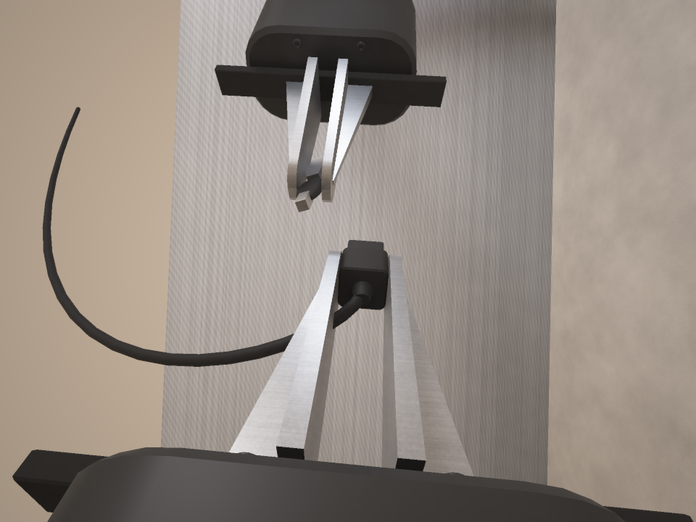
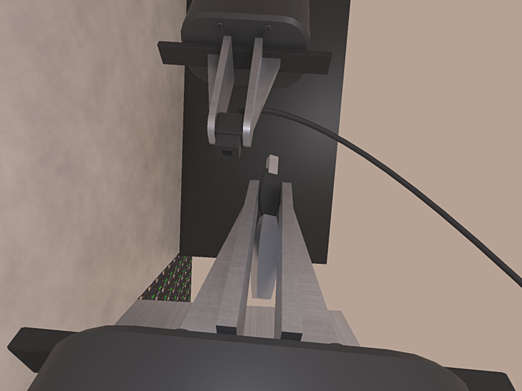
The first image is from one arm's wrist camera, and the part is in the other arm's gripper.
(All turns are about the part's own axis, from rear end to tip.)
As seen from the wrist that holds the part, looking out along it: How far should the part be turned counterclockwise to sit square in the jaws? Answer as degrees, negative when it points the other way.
20
